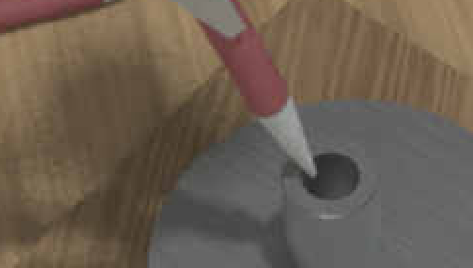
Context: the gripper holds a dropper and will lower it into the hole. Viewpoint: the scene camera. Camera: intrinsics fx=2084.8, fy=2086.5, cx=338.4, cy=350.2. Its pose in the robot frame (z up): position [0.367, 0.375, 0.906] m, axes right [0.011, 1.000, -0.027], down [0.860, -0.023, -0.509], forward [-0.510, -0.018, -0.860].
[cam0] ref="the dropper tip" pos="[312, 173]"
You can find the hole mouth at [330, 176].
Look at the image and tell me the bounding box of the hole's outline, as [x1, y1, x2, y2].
[301, 152, 359, 200]
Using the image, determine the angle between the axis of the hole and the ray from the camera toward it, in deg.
35.5°
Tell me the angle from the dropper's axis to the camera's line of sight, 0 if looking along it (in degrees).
46.0°
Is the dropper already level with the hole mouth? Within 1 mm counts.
Yes
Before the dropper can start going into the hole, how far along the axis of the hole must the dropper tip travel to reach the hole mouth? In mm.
0 mm
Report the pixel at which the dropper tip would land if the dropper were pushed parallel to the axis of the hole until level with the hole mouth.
[312, 174]
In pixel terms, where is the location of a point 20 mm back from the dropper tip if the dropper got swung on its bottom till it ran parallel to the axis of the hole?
[309, 120]
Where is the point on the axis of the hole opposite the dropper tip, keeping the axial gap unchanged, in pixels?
[330, 175]
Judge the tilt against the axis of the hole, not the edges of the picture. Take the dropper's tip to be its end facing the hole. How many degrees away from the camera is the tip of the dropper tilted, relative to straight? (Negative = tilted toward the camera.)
-7.2°
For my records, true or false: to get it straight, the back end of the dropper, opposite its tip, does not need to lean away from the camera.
True
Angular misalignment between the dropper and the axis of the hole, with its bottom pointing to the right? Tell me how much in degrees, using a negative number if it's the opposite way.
18.7
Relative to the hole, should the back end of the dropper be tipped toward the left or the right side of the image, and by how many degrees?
Toward the right side, 18.7 degrees
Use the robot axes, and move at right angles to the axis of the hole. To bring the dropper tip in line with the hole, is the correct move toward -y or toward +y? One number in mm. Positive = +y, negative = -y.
4
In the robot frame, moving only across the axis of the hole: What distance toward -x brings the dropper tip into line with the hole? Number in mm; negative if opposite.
0
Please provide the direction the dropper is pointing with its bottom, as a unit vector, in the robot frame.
[0.11, 0.33, -0.94]
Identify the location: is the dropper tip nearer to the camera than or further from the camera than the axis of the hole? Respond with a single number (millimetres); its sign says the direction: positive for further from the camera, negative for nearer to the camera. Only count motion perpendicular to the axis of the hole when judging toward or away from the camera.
1
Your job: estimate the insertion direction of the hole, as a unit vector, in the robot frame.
[0.00, 0.00, -1.00]
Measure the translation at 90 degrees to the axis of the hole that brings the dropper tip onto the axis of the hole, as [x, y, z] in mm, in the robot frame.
[0.5, 4.0, 0.0]
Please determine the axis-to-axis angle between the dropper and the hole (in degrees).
20.0°
